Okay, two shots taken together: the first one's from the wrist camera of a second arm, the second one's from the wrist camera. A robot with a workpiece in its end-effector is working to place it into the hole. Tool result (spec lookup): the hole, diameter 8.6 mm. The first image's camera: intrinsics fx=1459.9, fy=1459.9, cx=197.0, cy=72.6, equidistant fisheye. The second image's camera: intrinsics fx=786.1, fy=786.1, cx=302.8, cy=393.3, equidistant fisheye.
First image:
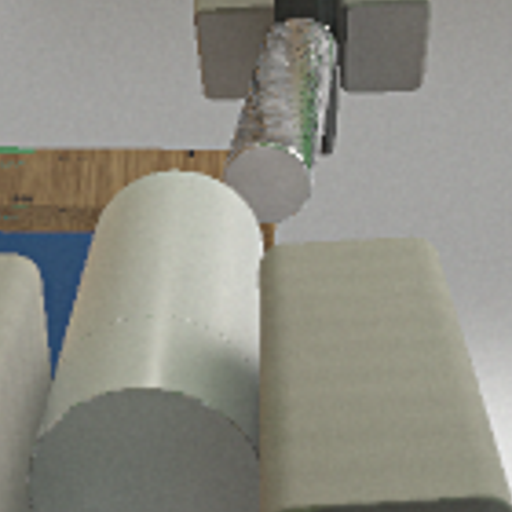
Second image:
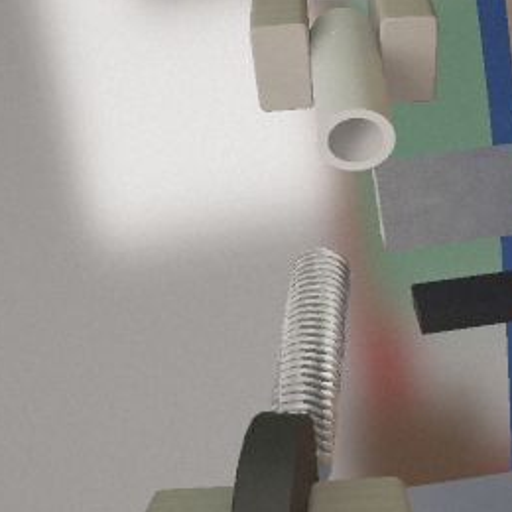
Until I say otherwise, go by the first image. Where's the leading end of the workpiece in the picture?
[266, 185]

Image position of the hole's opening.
[177, 251]

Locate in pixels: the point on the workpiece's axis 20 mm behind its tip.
[288, 95]

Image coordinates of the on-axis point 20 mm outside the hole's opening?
[189, 160]

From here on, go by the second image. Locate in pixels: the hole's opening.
[356, 140]

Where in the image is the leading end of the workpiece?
[322, 268]

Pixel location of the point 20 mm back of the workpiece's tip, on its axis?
[307, 381]

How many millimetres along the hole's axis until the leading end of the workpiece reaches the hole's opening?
22.9 mm

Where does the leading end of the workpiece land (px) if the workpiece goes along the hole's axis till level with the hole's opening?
[316, 161]

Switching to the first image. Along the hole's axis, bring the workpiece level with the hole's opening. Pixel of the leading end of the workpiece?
[269, 293]

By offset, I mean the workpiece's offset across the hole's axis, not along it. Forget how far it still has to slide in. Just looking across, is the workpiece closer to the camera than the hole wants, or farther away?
farther away

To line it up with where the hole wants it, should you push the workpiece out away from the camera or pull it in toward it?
Pull in

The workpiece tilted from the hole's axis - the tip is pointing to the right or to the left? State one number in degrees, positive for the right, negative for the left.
-6

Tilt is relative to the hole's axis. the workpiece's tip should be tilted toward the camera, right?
yes

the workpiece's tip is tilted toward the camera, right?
no
